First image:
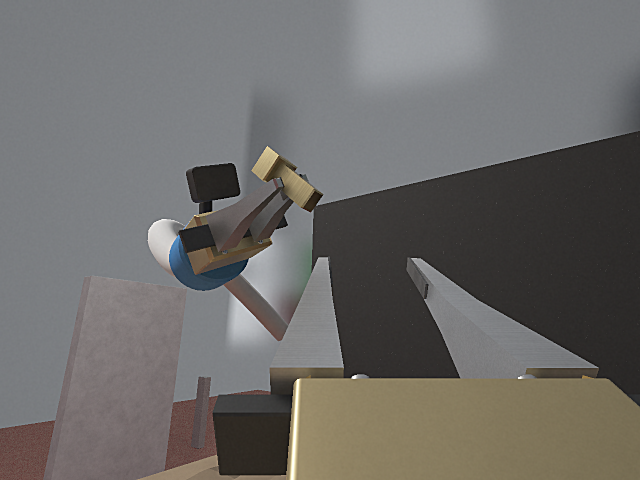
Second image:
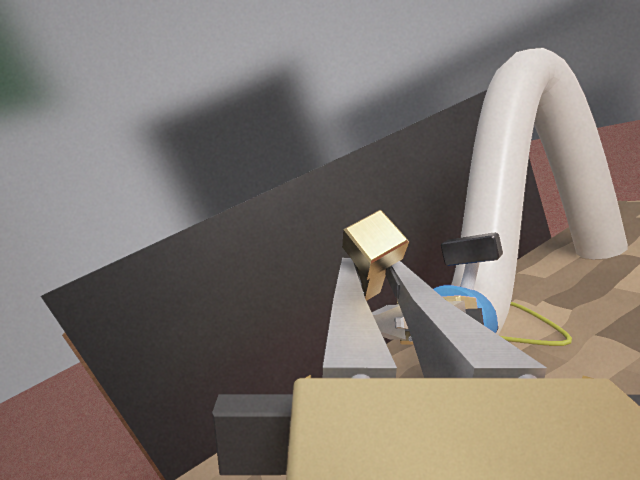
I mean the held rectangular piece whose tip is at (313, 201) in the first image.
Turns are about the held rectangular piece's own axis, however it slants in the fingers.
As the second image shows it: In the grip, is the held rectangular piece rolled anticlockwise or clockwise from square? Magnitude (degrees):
Anticlockwise, 31°
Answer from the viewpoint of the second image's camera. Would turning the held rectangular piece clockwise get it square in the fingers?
Yes
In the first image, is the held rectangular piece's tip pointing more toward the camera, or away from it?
Toward
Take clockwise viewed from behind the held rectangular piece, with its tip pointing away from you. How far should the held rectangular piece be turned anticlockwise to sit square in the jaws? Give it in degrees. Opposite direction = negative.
-31
